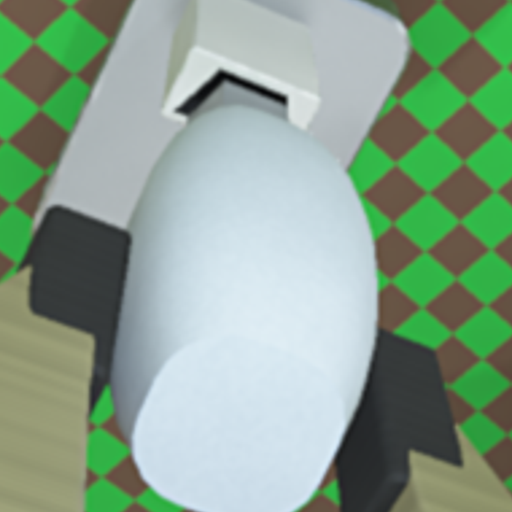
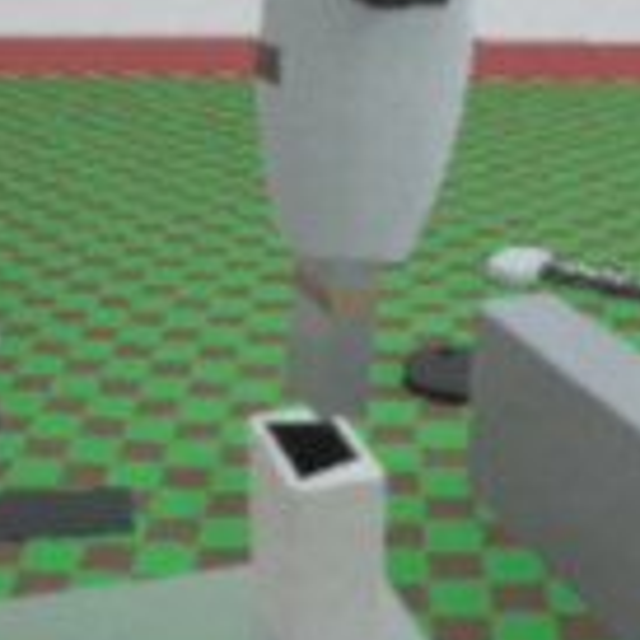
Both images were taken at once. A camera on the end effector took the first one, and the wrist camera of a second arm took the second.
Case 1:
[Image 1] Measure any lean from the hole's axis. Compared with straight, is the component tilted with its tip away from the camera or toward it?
It's tilted with its tip away from the camera.

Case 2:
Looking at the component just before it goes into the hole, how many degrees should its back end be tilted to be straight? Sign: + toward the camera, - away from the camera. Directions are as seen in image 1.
-8°

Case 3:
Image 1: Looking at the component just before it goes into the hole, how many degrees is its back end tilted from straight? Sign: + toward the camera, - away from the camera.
+8°

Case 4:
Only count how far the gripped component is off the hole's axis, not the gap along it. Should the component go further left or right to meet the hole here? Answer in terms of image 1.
left

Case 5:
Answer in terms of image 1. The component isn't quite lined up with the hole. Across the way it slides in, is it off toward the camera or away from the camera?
toward

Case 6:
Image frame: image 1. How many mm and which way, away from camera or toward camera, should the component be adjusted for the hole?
1.9 mm away from the camera.
